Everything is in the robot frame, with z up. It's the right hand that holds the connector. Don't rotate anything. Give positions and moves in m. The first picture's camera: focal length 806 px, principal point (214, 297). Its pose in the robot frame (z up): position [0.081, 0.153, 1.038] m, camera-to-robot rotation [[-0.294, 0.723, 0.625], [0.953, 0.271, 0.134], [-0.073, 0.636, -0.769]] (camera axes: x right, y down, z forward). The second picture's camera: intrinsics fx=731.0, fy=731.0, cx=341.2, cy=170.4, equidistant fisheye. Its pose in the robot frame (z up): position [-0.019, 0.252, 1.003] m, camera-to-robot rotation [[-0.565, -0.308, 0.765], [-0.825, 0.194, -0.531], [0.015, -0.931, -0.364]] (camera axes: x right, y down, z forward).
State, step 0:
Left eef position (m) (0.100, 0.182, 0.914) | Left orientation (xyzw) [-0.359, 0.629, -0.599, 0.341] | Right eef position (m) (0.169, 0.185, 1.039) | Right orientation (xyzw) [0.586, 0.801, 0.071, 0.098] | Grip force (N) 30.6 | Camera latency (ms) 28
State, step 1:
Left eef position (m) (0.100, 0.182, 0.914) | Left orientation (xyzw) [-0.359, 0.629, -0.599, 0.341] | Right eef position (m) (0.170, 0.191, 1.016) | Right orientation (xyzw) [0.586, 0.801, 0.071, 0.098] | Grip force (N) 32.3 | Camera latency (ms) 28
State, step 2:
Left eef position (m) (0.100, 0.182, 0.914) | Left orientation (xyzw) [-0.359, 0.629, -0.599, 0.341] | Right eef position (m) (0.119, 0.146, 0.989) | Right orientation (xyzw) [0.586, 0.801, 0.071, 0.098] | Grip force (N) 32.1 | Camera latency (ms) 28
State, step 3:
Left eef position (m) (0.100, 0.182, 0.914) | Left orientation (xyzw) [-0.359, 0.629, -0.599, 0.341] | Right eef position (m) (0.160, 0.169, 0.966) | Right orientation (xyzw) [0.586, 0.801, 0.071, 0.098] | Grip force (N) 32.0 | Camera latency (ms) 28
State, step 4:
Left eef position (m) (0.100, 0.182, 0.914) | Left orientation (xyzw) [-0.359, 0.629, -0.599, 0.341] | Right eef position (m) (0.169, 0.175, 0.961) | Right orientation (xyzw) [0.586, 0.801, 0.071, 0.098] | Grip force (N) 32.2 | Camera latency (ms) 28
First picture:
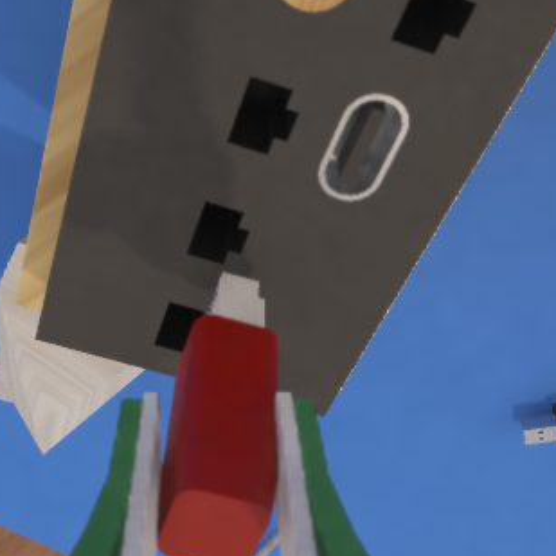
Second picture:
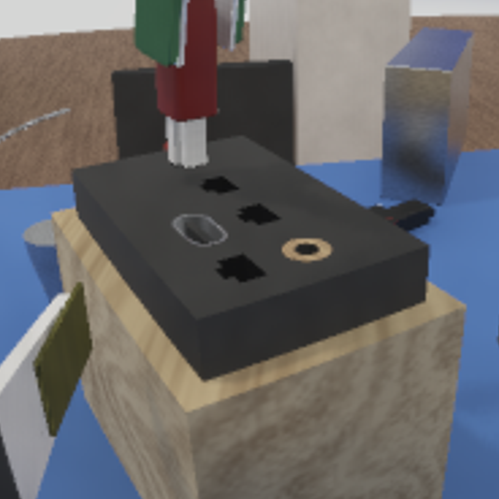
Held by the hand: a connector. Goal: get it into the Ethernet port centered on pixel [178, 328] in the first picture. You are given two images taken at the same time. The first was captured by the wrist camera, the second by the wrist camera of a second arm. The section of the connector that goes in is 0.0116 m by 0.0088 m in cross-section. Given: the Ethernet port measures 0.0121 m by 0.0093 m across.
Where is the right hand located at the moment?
(0.169, 0.175, 0.961)
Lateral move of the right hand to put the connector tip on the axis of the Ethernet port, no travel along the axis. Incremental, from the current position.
(0.016, -0.006, 0.000)
